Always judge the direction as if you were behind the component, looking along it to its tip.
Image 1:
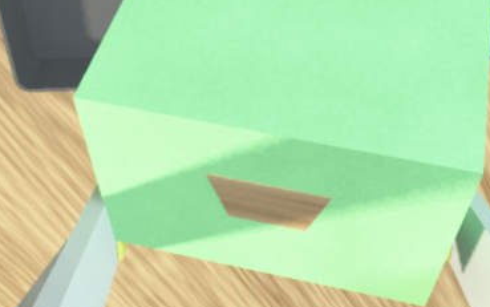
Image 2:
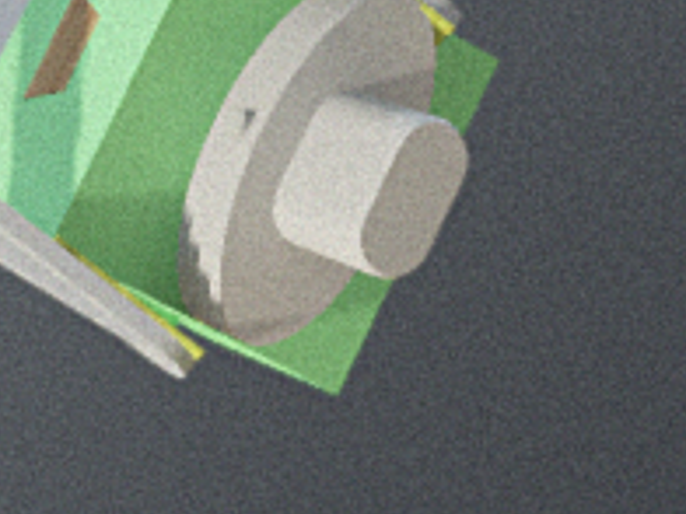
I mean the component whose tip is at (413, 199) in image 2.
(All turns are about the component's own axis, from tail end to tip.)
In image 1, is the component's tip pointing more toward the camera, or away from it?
away
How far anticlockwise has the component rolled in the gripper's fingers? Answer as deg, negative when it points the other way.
-13.5
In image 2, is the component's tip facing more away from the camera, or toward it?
toward
